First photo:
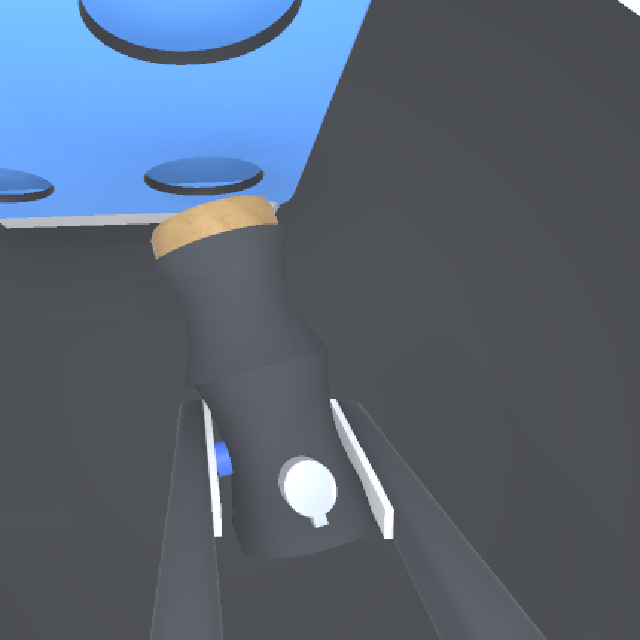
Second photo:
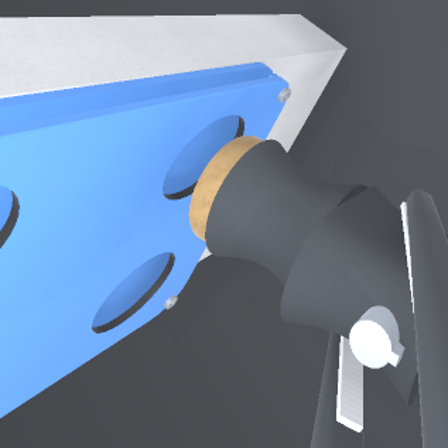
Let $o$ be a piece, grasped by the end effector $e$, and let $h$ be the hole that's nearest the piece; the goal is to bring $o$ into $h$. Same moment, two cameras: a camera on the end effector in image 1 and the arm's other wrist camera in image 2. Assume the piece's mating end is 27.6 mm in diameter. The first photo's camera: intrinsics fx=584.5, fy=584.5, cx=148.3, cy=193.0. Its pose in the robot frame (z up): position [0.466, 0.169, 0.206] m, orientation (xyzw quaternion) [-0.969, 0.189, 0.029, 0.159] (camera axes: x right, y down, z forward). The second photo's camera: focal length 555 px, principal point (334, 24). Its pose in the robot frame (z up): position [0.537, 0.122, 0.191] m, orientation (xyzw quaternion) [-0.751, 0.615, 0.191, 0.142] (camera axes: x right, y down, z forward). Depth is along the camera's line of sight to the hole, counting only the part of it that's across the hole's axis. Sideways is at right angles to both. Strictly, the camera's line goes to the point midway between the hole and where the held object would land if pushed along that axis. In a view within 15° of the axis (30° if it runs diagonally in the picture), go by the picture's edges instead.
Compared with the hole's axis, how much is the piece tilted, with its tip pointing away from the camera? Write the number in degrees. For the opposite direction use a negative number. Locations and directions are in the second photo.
+9

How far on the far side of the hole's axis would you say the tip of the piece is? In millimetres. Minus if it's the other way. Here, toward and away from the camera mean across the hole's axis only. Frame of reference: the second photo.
-4

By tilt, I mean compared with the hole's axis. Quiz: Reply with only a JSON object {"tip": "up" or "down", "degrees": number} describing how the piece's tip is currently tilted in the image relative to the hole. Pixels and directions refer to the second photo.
{"tip": "down", "degrees": 11}

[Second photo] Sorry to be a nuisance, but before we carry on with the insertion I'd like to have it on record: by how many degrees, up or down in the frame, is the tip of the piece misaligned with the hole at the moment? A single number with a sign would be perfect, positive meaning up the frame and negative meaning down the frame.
-11°
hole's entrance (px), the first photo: (203, 178)
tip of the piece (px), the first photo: (209, 219)
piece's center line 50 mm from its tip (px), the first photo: (282, 458)
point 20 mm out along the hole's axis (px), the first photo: (206, 263)
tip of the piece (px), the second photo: (226, 184)
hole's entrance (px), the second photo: (206, 157)
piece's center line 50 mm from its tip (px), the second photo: (404, 287)
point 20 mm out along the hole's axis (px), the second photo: (258, 207)
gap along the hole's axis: 11 mm
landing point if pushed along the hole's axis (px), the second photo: (198, 157)
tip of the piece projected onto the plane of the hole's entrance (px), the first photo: (208, 172)
